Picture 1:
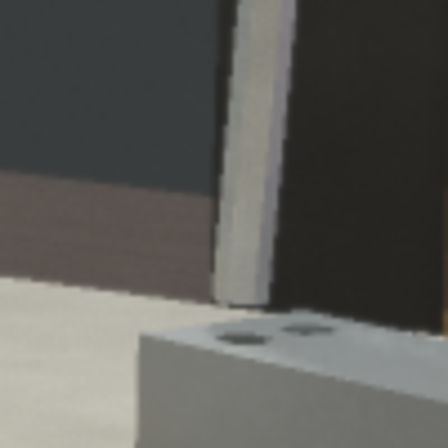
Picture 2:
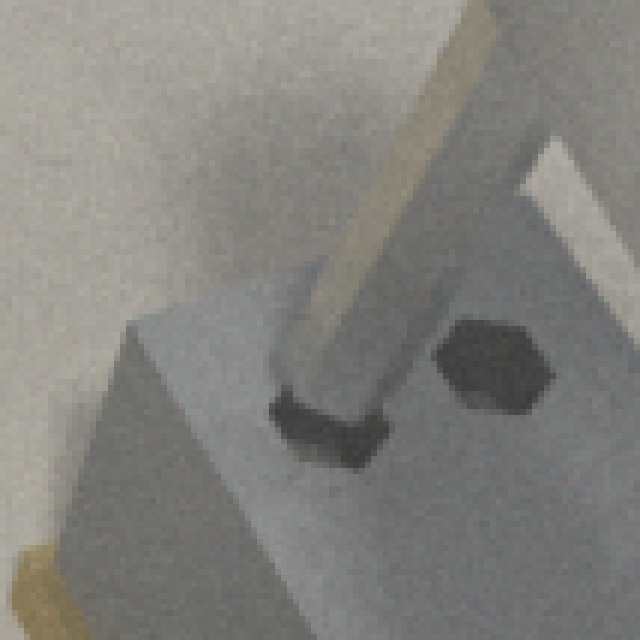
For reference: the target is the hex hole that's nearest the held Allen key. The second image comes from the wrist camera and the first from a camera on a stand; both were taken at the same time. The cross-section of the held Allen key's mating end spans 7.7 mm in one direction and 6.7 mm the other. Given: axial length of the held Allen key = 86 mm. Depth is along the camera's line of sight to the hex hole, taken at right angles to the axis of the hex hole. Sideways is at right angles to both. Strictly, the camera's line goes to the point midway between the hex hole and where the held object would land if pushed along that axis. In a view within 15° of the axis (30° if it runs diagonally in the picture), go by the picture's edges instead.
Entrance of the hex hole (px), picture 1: [243, 339]
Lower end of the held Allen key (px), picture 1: [239, 302]
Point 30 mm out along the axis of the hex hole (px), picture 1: [249, 123]
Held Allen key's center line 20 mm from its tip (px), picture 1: [252, 159]
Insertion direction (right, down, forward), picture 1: [-0.05, 0.99, 0.16]
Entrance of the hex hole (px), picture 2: [329, 419]
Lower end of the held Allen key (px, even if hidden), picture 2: [335, 375]
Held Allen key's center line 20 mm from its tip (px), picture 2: [423, 223]
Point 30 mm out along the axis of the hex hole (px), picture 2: [434, 171]
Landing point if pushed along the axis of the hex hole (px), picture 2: [319, 414]
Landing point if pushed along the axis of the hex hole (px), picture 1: [238, 339]
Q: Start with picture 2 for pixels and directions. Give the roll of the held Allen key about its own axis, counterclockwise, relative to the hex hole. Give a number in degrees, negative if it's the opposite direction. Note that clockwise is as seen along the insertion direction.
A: -14
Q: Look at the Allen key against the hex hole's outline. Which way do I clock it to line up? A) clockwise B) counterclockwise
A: B
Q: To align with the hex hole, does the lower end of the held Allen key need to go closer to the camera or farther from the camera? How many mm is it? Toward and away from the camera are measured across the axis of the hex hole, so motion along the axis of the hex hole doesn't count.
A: 0.1 mm closer
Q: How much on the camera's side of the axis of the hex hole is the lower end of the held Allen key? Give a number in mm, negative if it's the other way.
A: -0.1
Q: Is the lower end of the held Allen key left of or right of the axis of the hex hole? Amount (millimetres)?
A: 0.7 mm left
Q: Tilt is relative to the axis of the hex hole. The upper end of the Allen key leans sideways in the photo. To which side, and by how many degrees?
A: Right, 4°
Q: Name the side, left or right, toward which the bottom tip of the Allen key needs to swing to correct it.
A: right
